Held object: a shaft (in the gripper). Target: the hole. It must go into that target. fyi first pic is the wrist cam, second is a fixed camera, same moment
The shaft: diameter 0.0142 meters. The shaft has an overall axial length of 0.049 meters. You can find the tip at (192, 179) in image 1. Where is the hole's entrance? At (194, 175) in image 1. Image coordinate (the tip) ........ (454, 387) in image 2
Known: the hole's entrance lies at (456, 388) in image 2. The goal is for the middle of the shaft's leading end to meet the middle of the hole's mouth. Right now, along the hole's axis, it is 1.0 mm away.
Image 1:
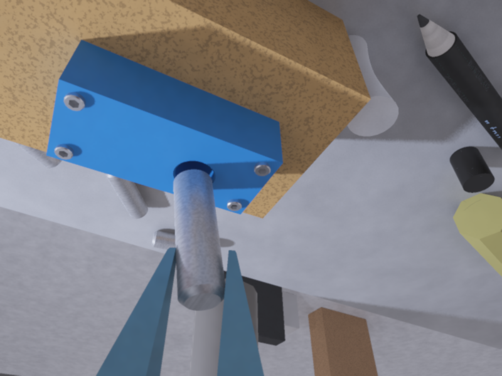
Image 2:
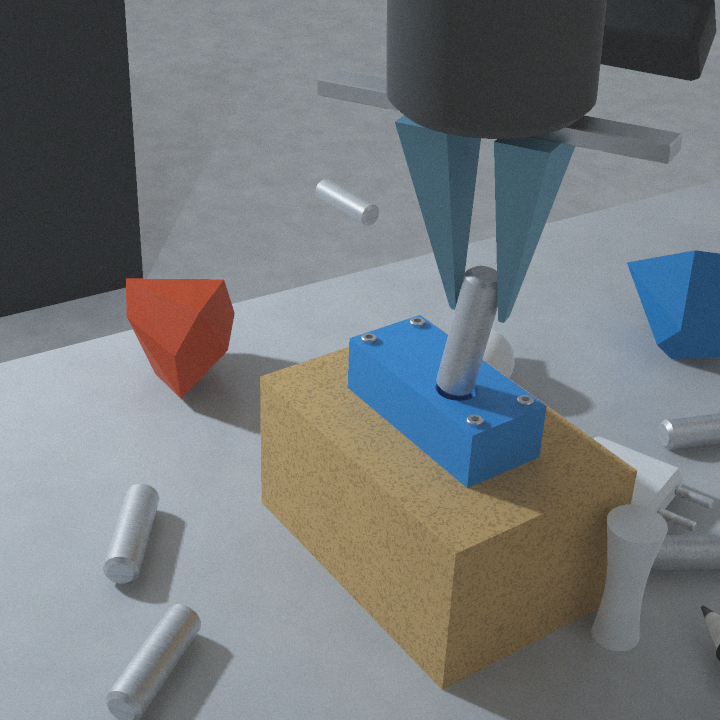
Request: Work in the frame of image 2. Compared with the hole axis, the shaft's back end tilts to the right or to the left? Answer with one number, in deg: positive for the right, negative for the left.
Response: 9

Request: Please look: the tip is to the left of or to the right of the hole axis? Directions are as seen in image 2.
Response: Left

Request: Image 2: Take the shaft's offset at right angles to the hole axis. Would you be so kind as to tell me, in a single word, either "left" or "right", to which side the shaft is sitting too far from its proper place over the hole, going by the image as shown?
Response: left
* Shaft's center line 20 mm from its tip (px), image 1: (196, 221)
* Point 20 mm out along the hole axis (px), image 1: (189, 218)
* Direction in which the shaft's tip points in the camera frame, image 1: [-0.16, -0.73, 0.67]
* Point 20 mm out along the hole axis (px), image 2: (461, 342)
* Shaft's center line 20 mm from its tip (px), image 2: (466, 343)
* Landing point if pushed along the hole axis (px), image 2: (453, 389)
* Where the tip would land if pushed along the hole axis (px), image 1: (192, 177)

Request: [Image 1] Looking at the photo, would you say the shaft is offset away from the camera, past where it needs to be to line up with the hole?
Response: Yes

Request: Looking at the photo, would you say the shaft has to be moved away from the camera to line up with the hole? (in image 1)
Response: No
